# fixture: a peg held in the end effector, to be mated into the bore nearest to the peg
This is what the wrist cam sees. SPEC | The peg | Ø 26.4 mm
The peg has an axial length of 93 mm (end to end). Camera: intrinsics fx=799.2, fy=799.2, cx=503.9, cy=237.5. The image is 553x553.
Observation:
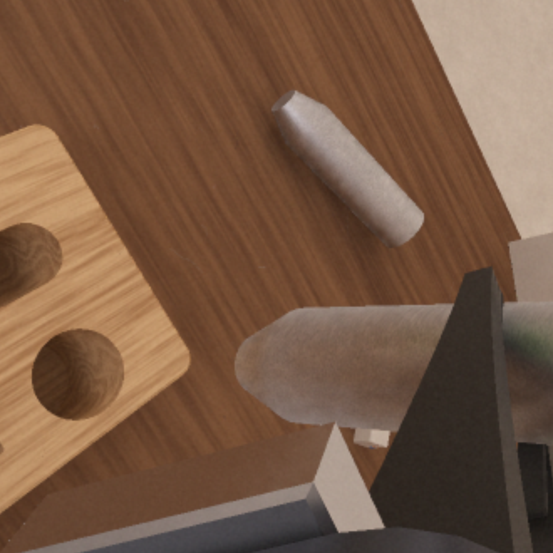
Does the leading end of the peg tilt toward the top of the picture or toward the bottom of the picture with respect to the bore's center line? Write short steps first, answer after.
Leading end at (258,363)
50 mm back along its center line: (420,368)
If it were straight, that would be at (407,340)
The difference has a component of 30.1 px toward the bottom of the picture
At about 4.85 px/mm, that's 30.1 / 4.85 = 6.2 mm
Its rear end leans asin(6.2 / 50) = 7° that way, so its leading end points toward the top of the picture
=> Up
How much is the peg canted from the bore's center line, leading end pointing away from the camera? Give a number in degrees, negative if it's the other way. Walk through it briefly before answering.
Leading end at (258,363)
50 mm back along its center line: (420,368)
If it were straight, that would be at (407,340)
The difference has a component of 10.3 px further from the camera
At about 3.33 px/mm, that's 10.3 / 3.33 = 3.1 mm
Its rear end leans asin(3.1 / 50) = 4° that way, so its leading end points nearer to the camera
=> -4
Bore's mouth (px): (80,374)
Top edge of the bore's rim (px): (74,329)
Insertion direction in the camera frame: [-0.79, 0.19, 0.58]
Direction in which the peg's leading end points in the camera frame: [-0.84, 0.06, 0.54]
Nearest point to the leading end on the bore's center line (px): (256,342)
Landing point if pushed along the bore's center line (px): (81,390)
